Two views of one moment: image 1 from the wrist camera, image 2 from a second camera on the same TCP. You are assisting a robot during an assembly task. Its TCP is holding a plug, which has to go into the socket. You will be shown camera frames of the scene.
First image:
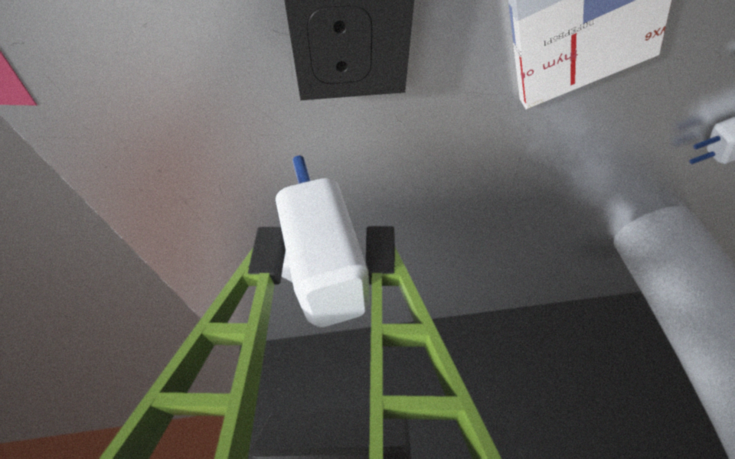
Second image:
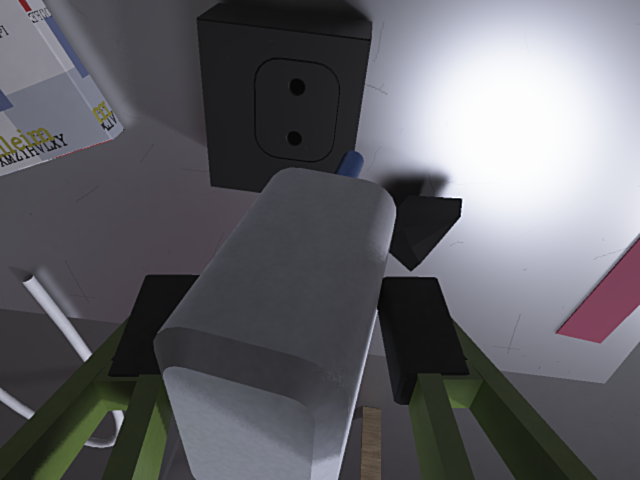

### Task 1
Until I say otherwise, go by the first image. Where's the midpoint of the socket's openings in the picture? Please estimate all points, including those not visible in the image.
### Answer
(340, 48)
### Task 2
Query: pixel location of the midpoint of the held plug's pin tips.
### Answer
(302, 176)
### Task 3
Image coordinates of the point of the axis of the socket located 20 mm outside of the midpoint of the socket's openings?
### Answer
(344, 71)
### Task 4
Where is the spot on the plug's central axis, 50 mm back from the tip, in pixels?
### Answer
(333, 289)
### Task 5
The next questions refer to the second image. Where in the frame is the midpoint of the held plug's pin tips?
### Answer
(349, 200)
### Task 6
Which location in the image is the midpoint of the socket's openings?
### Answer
(295, 113)
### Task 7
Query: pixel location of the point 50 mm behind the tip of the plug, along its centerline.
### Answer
(261, 409)
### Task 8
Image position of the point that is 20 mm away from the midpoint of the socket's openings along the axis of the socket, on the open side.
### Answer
(285, 138)
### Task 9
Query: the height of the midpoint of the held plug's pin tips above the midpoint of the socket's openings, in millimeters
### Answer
69.4 mm
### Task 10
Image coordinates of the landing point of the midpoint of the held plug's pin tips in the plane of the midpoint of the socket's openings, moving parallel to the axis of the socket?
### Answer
(360, 86)
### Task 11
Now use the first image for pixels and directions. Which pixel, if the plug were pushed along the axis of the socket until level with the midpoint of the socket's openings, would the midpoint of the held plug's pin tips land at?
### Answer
(298, 75)
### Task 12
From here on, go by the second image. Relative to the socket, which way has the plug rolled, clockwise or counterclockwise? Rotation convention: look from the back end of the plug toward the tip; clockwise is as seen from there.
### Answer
counterclockwise
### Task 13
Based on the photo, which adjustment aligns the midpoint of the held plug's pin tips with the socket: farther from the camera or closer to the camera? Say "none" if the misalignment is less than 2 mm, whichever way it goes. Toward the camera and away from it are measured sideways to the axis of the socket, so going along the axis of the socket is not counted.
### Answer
farther
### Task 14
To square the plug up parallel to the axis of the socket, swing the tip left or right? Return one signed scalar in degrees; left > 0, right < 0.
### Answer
9
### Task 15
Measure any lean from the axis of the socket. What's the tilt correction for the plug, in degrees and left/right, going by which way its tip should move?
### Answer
9° left
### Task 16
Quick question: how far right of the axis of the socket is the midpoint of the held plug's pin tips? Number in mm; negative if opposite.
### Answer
19.4
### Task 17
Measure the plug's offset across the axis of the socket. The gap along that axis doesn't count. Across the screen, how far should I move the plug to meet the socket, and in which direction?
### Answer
19.4 mm to the left
